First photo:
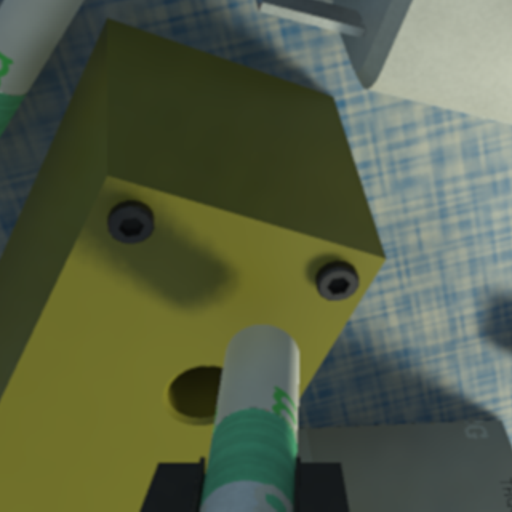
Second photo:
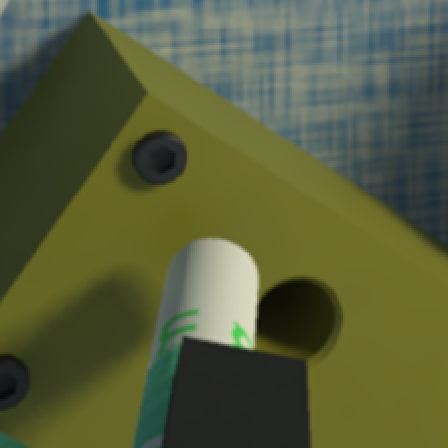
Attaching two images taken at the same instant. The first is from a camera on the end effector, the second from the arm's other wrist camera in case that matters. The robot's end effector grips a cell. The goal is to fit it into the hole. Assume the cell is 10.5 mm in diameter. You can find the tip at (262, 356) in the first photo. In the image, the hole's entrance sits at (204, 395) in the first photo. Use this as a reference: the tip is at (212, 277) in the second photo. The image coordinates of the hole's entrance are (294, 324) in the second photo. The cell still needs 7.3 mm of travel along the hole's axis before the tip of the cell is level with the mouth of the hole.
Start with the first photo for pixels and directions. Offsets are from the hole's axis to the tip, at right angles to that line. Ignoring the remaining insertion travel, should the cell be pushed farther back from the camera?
Yes.
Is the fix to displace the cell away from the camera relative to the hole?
Yes
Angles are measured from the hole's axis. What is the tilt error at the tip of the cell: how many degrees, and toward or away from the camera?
16° away from the camera
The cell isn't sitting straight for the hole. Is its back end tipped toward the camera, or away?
Toward
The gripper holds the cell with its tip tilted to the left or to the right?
The tip is tilted to the right.
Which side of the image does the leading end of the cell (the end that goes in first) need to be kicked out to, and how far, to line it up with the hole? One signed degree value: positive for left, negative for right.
8°
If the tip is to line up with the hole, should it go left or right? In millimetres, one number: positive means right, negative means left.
-9.1
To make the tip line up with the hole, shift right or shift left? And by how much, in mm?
9.1 mm left
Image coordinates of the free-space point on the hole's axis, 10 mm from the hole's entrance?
(209, 447)
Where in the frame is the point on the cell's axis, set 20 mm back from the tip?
(254, 435)
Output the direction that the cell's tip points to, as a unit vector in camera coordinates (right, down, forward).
[0.00, -0.26, 0.97]
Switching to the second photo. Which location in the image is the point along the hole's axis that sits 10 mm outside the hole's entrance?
(319, 360)
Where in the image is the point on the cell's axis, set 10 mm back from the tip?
(206, 324)
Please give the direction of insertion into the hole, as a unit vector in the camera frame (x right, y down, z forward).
[-0.30, -0.15, 0.94]
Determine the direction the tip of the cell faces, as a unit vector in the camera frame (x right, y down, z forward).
[0.00, -0.26, 0.97]
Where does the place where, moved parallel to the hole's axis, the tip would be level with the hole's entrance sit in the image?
(197, 253)
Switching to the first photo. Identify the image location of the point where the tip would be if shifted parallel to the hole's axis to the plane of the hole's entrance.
(256, 321)
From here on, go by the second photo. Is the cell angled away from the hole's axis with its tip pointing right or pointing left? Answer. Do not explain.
Right
